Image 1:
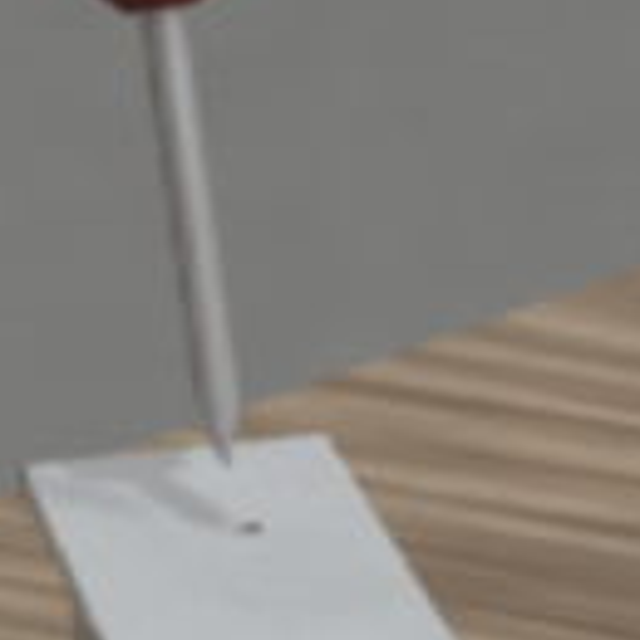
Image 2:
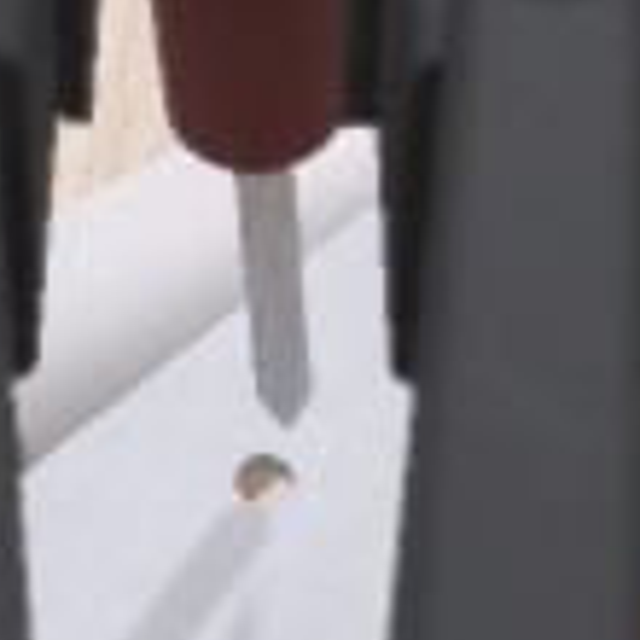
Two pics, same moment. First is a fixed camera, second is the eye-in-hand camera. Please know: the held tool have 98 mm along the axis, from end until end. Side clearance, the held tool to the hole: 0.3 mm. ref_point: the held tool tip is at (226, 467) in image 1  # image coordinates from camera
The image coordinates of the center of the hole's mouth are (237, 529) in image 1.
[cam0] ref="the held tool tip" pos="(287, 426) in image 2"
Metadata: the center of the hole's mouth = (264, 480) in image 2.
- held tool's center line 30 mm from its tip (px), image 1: (172, 89)
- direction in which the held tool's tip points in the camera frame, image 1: [0.14, 0.99, -0.04]
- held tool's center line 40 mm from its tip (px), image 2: (255, 76)
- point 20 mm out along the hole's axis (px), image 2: (277, 283)
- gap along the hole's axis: 5.4 mm
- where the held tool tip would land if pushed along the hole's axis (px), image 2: (283, 476)
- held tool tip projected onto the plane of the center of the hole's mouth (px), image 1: (230, 534)
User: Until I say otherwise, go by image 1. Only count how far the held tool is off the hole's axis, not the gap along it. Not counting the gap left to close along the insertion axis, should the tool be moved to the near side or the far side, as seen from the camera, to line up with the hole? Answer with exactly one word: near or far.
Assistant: far
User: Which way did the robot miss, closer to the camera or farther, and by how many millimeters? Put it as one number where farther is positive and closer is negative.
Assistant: -1.2 mm
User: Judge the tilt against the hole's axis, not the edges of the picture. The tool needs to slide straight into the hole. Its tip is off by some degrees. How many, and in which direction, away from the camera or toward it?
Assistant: 10 degrees, toward the camera.
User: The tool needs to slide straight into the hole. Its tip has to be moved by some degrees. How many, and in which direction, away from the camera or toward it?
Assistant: 10 degrees, away from the camera.
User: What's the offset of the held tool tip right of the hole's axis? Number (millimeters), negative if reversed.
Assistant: -0.5
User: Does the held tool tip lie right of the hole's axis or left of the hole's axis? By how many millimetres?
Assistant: left, 0.5 mm
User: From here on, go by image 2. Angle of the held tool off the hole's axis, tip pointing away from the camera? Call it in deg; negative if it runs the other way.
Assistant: 9
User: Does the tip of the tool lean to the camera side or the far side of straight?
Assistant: It leans to the far side, by 9°.
